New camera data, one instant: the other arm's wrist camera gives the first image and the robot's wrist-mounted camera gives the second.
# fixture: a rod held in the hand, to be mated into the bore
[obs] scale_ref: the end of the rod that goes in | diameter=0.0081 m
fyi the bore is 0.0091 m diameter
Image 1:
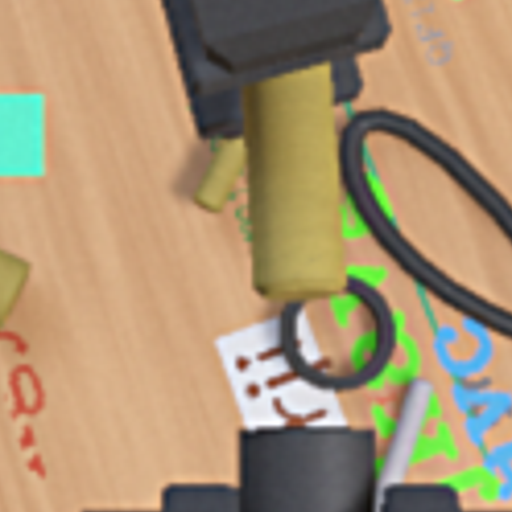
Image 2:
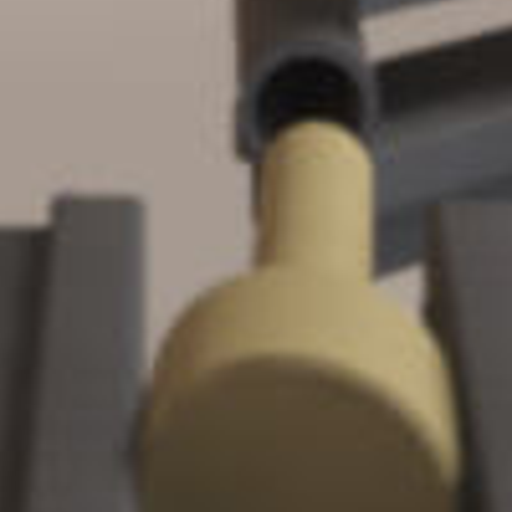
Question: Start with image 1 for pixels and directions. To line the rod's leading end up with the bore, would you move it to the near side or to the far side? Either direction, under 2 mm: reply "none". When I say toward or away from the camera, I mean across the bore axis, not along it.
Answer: none
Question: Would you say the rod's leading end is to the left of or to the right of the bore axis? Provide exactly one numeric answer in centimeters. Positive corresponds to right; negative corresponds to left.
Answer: -0.03
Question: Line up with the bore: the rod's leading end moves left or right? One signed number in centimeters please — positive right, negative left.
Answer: 0.03
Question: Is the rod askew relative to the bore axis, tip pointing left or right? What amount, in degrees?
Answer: 3.1° right
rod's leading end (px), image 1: [300, 295]
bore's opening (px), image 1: [306, 428]
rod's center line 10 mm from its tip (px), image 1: [292, 181]
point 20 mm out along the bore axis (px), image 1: [303, 189]
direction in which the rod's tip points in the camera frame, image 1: [0.05, 0.94, -0.34]
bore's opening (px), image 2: [308, 109]
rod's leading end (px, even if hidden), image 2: [317, 169]
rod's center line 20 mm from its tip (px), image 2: [307, 312]
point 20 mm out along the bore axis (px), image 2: [325, 219]
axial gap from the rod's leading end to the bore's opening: 1.09 cm
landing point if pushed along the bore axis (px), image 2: [309, 113]
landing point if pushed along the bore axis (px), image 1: [302, 428]
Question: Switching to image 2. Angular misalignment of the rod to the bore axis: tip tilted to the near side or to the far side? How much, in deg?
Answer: 1.9° to the near side
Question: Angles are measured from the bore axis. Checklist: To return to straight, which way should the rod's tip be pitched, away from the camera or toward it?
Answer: The tip should be pitched 1.9° away from the camera.
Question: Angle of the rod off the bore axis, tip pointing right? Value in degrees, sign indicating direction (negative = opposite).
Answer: 5.8
